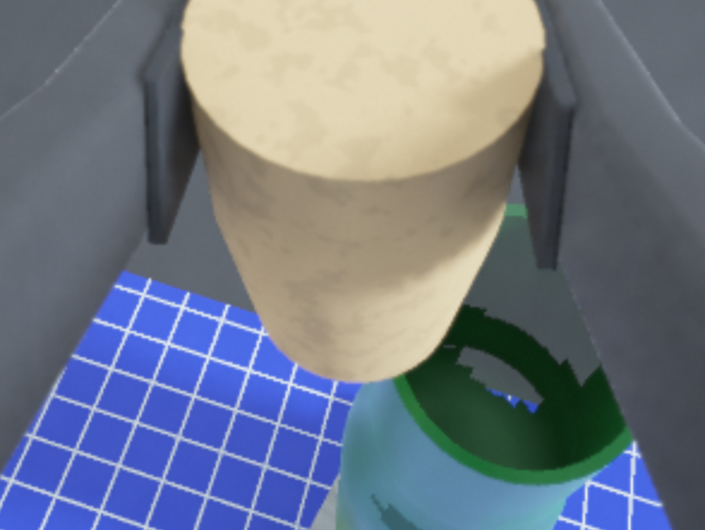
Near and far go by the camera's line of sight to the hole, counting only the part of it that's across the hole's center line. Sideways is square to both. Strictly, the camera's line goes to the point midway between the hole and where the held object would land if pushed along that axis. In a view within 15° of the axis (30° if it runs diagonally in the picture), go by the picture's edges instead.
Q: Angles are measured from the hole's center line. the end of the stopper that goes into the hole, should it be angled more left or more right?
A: left
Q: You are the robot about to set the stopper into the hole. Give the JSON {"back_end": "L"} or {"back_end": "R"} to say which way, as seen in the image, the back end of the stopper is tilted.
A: {"back_end": "L"}
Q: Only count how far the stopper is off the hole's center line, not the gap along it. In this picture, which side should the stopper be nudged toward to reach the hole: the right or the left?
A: It should be nudged toward the right.
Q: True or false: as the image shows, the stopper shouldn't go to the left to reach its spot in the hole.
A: True
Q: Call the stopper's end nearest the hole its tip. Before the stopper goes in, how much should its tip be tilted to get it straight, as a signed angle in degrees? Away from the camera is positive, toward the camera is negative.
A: +12°
